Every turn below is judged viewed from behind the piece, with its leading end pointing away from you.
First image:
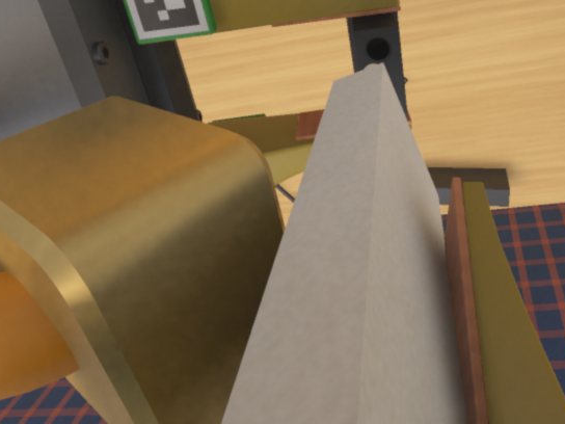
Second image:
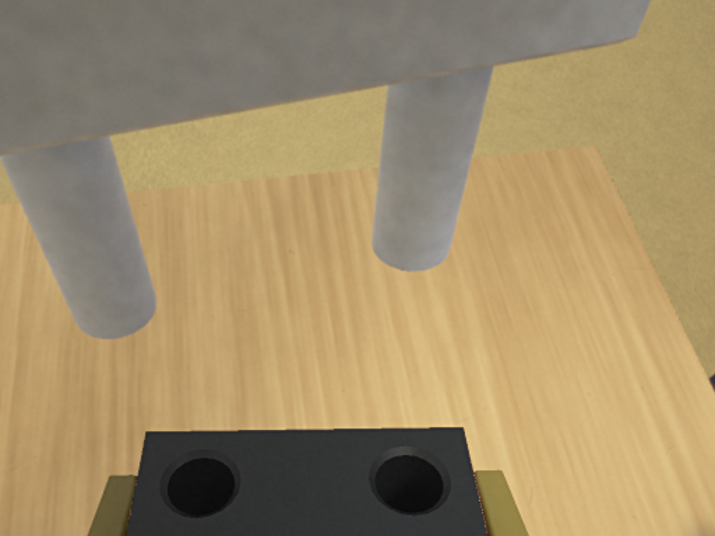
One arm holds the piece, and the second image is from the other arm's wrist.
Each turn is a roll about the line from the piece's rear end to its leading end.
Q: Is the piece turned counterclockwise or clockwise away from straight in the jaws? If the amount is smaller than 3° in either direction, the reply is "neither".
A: counterclockwise
